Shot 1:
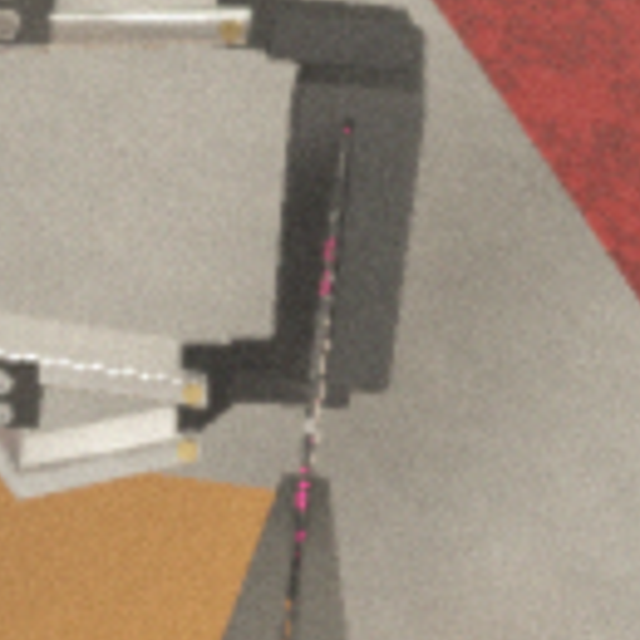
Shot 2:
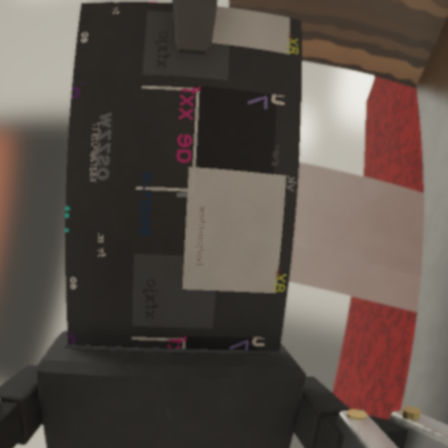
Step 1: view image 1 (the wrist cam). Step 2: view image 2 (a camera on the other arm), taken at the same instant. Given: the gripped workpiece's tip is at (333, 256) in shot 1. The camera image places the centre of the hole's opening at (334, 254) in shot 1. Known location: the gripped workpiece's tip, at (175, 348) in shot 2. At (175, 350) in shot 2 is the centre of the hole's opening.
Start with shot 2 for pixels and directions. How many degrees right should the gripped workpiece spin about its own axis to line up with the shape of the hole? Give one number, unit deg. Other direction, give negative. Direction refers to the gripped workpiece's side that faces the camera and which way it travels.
0
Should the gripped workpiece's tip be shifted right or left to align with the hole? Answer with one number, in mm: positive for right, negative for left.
0.0
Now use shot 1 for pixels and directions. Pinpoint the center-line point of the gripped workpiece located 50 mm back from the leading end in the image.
(315, 406)
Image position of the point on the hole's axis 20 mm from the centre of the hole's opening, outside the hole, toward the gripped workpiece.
(327, 307)
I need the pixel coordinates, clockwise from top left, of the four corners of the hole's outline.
(343, 127), (350, 128), (325, 370), (319, 369)
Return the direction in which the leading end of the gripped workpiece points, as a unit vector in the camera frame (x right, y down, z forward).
[0.03, -0.60, 0.80]
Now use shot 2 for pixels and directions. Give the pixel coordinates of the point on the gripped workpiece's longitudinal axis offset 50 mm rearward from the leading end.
(186, 139)
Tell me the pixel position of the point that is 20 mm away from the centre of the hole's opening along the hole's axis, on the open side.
(179, 271)
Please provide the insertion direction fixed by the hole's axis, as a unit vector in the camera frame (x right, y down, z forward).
[-0.05, 0.96, 0.28]
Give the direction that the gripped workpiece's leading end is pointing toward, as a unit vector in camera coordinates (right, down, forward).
[-0.05, 0.96, 0.28]
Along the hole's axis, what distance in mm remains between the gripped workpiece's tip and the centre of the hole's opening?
0.7 mm
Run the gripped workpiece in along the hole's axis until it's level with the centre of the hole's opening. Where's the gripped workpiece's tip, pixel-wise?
(175, 350)
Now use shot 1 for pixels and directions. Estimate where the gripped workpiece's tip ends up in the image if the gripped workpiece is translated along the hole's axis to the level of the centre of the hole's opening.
(334, 254)
